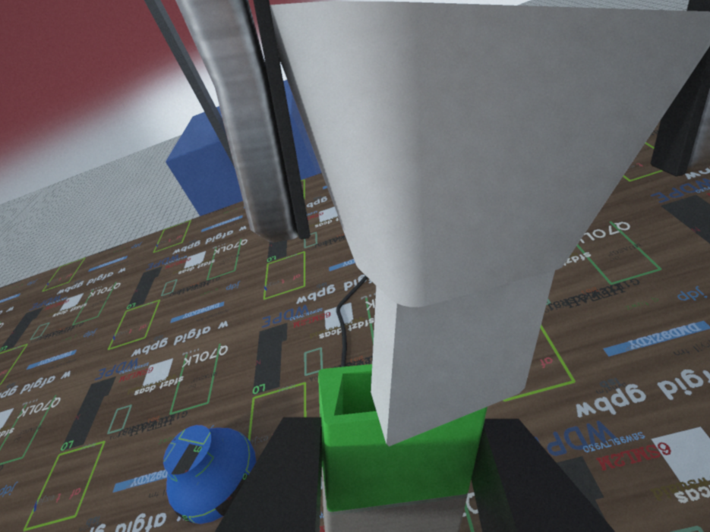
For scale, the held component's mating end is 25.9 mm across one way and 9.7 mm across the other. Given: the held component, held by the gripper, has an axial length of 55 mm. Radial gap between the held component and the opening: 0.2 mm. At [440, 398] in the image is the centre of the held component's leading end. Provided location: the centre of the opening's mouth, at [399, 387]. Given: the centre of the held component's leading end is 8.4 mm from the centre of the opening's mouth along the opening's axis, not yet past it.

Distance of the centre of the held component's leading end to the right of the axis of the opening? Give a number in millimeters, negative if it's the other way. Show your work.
Leading end at [440, 398], opening at [399, 387]
Gap along the axis ≈ 8.4 mm
Pushed straight in, it lands at [435, 433]
Its miss has a component of 40.4 px to the right
Scale that way ≈ 5.67 px/mm
Offset = 40.4 / 5.67 = 7.1 mm
Answer: 7.1

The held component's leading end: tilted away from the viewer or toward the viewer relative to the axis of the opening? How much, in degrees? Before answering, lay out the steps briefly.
Leading end at [440, 398]
50 mm back along its center line: [489, 59]
If it were straight, that would be at [491, 60]
The difference has a component of 2.4 px away from the viewer
At about 1.18 px/mm, that's 2.4 / 1.18 = 2.0 mm
Its back end leans asin(2.0 / 50) = 2° that way, so its leading end points toward the viewer
Answer: 2° toward

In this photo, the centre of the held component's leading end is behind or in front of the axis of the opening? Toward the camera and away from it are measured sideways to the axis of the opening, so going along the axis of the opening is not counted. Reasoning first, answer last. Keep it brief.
Leading end at [440, 398], opening at [399, 387]
Gap along the axis ≈ 8.4 mm
Pushed straight in, it lands at [435, 433]
Its miss has a component of 39.3 px toward the viewer
Scale that way ≈ 4.29 px/mm
Offset = 39.3 / 4.29 = 9.2 mm
Answer: in front

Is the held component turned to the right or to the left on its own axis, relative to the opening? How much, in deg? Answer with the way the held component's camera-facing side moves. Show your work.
Across its leading end, its midline runs from [374, 422] to [498, 376]
Matched to the opening, that would run from [366, 405] to [511, 391]
So it's rolled about 18° to the right
Answer: 18° right

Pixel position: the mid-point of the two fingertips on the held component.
[490, 200]

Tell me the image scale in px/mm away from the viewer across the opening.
3.9

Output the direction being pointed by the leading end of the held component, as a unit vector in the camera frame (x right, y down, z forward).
[-0.01, 0.89, 0.46]

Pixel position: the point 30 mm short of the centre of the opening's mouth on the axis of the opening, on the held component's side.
[411, 248]
